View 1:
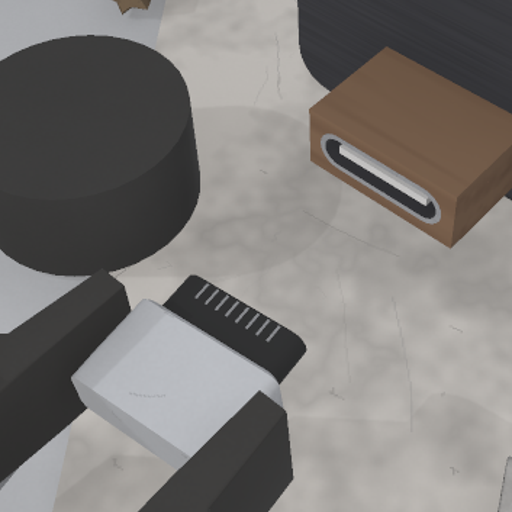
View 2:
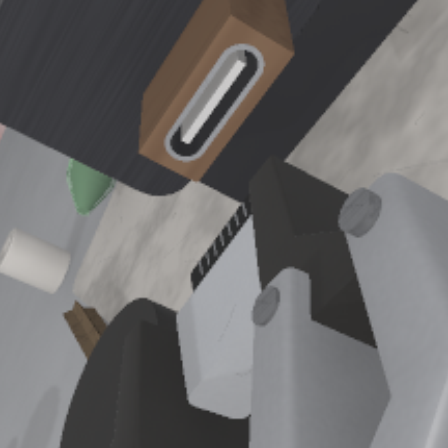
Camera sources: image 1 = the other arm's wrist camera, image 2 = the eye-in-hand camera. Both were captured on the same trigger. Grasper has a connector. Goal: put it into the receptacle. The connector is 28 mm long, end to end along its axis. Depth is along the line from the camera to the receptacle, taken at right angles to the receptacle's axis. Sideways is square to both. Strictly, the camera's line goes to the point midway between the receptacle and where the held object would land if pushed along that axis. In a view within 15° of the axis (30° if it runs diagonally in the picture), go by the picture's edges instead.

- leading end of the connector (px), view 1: (247, 312)
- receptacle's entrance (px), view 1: (379, 178)
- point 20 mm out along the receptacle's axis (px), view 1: (308, 241)
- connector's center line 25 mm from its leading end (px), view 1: (153, 420)
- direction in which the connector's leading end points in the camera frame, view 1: [0.59, -0.65, 0.48]
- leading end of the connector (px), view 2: (238, 232)
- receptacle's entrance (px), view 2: (212, 105)
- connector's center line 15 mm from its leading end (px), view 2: (253, 290)
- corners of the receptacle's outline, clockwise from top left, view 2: (235, 44), (264, 61), (191, 160), (164, 146)
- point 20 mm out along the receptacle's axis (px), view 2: (214, 164)
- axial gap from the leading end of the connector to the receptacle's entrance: 0.0362 m
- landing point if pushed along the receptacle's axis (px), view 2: (231, 117)
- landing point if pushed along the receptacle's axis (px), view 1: (377, 193)
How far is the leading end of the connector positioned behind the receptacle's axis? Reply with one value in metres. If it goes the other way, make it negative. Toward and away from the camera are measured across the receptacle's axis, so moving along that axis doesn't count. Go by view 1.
0.0041
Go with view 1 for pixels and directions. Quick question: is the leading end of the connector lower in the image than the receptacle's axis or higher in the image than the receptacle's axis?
lower
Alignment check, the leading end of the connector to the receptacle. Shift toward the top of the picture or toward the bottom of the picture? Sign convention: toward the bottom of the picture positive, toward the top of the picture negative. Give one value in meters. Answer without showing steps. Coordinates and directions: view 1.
-0.0021
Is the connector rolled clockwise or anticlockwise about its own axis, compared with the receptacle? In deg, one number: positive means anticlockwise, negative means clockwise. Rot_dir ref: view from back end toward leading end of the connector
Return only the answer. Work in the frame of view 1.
0.5
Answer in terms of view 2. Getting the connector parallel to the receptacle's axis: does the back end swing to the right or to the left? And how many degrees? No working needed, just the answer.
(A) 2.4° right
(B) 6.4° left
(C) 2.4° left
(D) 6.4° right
B
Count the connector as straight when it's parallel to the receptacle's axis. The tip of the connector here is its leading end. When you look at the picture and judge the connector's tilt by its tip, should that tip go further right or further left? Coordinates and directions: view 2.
The tip should go further right.
